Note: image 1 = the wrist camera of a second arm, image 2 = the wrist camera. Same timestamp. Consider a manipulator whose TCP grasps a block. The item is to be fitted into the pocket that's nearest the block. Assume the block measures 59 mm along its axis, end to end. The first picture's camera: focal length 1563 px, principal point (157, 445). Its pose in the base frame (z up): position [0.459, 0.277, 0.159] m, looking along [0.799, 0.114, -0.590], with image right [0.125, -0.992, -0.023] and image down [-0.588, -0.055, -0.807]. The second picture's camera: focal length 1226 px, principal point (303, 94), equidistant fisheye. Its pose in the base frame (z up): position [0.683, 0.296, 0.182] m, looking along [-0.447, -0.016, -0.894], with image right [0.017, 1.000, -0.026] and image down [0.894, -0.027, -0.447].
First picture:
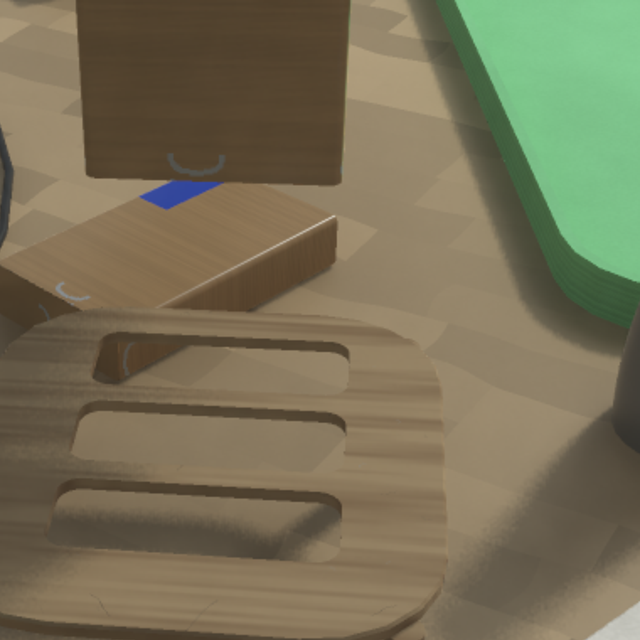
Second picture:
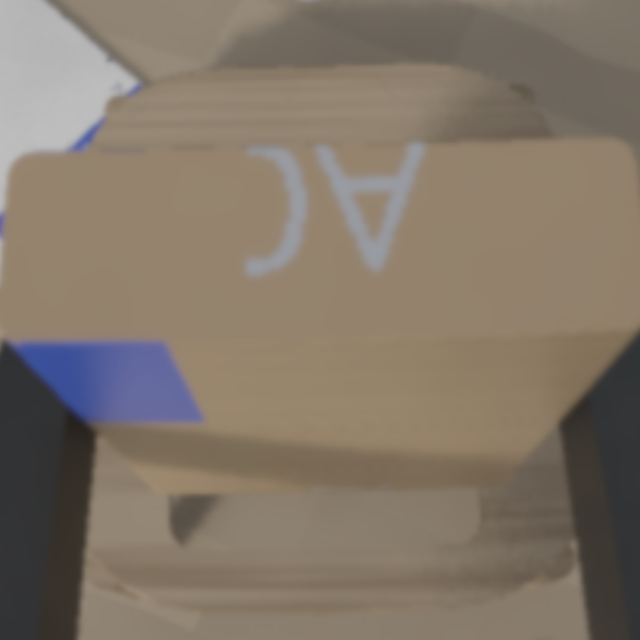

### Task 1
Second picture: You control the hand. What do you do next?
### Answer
It's lined up and straight, so slide it straight in.
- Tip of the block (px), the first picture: (215, 164)
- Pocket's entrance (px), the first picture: (220, 362)
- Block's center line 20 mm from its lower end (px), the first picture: (214, 28)
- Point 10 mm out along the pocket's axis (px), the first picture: (220, 307)
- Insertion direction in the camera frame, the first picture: [0.02, 0.81, 0.59]
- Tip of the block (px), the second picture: (328, 436)
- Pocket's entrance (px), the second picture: (324, 490)
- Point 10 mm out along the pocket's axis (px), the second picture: (323, 479)
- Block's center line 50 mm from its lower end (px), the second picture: (324, 290)
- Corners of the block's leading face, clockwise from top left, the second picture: (150, 384), (503, 375), (510, 485), (148, 494)
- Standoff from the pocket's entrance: 3.40 cm
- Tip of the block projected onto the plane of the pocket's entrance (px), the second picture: (330, 484)
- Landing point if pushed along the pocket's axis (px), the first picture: (215, 365)
